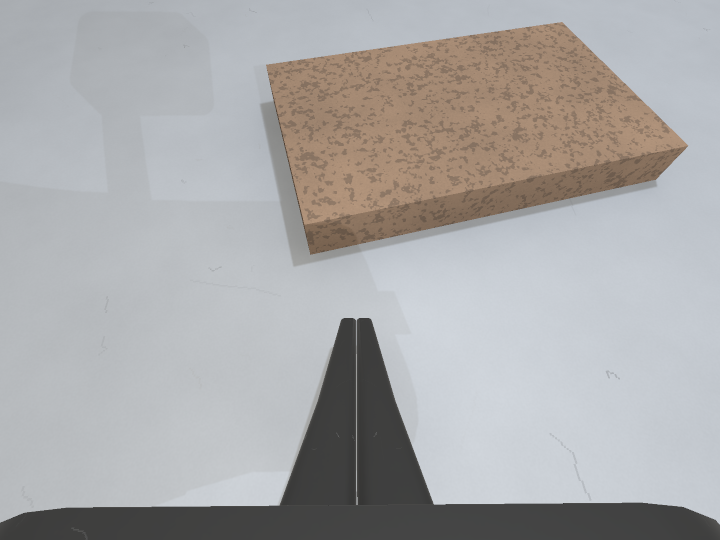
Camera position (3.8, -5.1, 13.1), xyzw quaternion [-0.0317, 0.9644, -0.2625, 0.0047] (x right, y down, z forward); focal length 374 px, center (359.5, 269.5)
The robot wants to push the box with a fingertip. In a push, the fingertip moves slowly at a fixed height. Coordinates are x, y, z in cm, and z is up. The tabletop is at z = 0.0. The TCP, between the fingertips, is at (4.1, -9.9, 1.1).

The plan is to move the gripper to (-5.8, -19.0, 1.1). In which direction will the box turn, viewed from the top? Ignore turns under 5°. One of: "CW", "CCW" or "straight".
CCW

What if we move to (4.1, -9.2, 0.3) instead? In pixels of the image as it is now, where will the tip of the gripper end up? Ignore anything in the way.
(355, 353)

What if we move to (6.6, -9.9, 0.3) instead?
(289, 331)
